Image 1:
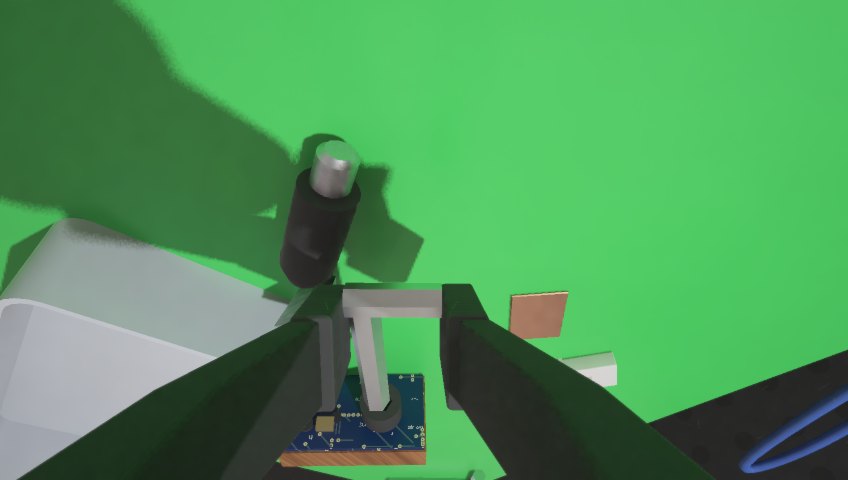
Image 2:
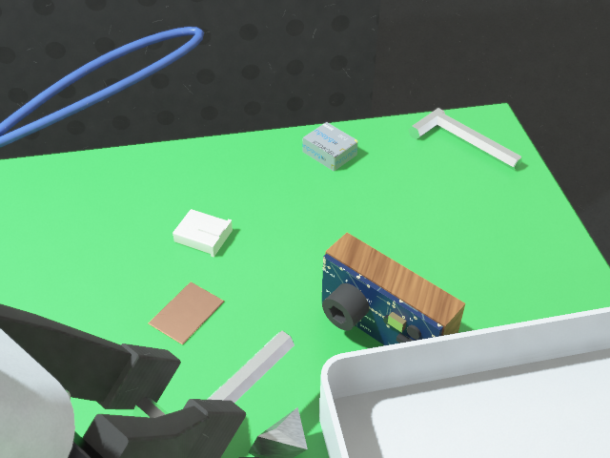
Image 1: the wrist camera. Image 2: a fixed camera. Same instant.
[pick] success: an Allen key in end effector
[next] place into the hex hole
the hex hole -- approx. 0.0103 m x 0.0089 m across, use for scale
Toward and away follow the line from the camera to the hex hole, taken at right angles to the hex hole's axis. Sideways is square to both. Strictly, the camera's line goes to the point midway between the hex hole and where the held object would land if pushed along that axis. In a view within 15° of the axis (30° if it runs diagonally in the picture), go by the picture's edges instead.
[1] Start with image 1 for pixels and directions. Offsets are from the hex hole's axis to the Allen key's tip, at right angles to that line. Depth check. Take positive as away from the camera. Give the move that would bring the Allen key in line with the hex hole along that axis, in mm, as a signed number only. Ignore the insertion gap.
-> +16
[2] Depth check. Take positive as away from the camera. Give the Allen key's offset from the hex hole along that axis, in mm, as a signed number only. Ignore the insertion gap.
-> -16
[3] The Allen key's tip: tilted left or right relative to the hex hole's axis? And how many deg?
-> Right, 0.3°
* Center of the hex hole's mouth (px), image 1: [380, 400]
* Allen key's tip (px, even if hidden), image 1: [377, 400]
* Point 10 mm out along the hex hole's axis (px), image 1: [379, 390]
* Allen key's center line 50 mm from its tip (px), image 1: [366, 326]
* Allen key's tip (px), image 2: [287, 338]
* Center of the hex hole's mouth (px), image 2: [337, 314]
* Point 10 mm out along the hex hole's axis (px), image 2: [324, 327]
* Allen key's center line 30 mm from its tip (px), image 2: [239, 383]
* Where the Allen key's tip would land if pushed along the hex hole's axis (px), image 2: [336, 291]
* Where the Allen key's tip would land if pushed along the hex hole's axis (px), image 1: [381, 436]
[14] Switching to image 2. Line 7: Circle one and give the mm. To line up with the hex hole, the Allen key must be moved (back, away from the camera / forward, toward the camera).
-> Back, away from the camera, 14 mm
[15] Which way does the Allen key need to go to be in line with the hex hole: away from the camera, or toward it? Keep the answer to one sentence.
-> It needs to go away from the camera.
